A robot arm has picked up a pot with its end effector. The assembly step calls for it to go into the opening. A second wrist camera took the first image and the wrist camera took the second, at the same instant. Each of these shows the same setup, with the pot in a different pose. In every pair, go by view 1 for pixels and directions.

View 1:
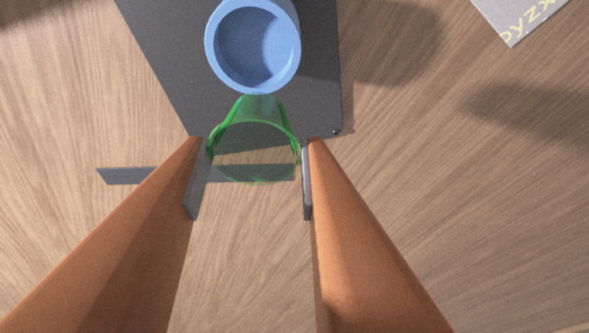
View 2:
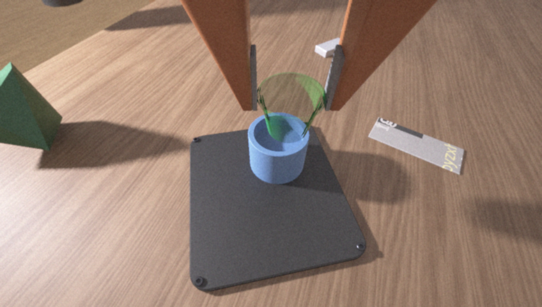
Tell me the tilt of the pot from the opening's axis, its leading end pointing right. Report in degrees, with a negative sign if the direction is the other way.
-1
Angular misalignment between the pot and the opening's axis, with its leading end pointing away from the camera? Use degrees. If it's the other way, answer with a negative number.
-4
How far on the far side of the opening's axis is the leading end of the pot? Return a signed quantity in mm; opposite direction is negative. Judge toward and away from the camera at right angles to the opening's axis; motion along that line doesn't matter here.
+16.7
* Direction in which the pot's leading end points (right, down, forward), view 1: [0.00, -0.73, 0.69]

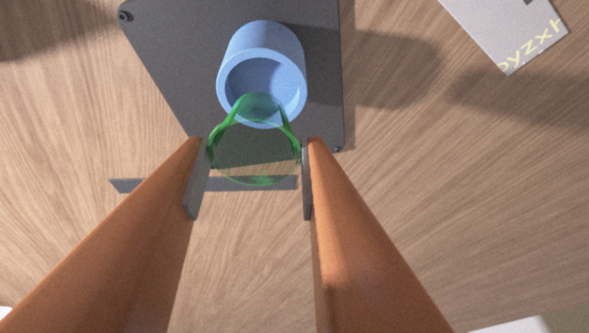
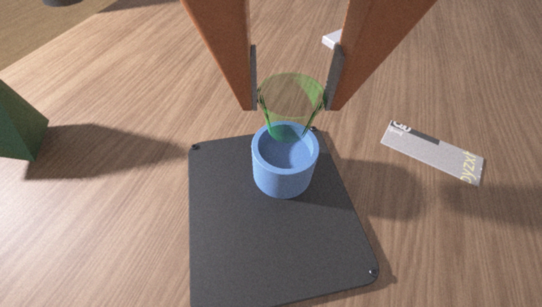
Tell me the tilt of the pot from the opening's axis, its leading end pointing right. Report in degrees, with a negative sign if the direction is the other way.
0
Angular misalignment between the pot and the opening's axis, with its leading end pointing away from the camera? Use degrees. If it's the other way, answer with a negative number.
0
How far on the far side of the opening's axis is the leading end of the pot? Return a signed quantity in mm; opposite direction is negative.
0.0
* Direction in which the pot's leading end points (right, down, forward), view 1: [0.00, -0.73, 0.69]
